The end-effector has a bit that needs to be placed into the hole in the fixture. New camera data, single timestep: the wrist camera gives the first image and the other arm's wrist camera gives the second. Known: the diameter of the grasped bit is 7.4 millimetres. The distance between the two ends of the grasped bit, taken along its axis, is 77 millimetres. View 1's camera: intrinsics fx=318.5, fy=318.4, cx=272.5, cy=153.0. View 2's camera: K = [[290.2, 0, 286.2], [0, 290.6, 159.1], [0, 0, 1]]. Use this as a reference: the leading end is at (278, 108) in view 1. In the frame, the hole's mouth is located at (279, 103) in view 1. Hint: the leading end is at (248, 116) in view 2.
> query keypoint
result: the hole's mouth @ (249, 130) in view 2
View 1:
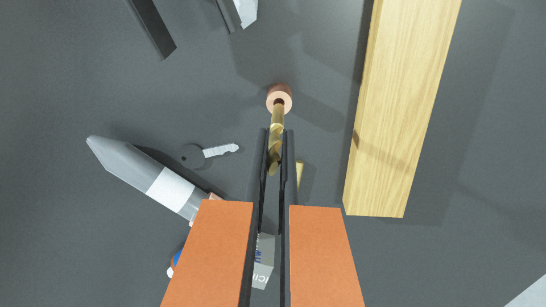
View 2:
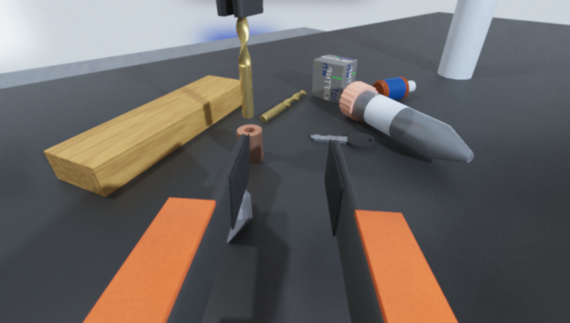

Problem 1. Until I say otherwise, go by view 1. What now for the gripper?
It's lined up and straight, so slide it straight in.
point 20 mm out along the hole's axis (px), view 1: (278, 113)
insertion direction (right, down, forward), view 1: [0.04, -0.45, 0.89]
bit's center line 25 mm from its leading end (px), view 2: (245, 79)
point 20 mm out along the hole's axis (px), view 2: (247, 102)
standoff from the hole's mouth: 10 mm
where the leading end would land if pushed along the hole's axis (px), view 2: (249, 130)
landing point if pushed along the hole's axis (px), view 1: (279, 103)
